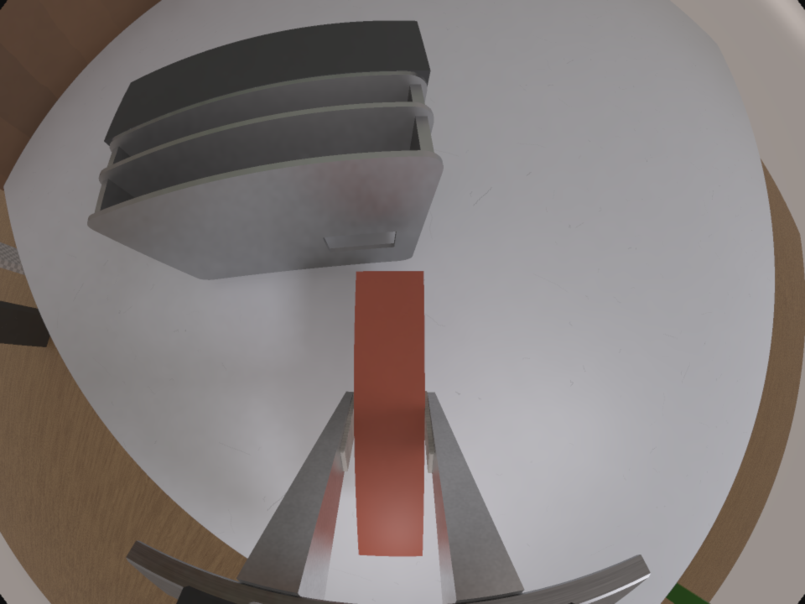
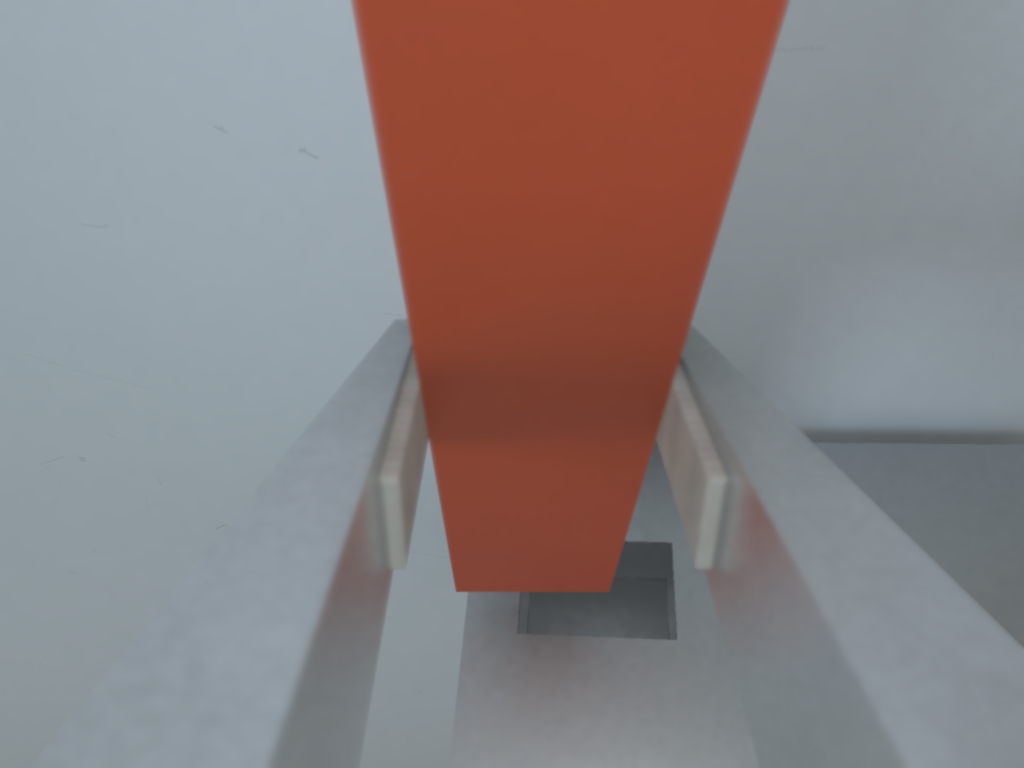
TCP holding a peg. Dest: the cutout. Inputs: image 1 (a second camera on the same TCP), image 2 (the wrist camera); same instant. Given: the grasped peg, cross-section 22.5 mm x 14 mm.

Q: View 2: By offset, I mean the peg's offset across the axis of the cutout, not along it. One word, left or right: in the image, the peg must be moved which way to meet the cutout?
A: right
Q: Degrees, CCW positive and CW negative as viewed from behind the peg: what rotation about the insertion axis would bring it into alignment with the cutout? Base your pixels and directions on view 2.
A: -4°
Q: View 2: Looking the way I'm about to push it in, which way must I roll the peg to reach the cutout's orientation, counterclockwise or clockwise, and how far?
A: Clockwise, 4°.
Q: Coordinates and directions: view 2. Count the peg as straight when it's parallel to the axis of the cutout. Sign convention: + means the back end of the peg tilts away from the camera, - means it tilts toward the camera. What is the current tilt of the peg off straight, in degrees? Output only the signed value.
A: -3
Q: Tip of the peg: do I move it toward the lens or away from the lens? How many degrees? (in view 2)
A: Toward the lens, 3°
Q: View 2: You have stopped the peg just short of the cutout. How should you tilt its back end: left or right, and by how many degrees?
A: Left, 5°
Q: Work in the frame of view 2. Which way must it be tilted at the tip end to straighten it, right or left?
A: right
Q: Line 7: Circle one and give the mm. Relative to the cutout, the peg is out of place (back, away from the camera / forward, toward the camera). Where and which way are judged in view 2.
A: Back, away from the camera, 2 mm
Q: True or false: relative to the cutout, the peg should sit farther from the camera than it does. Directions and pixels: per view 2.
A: False
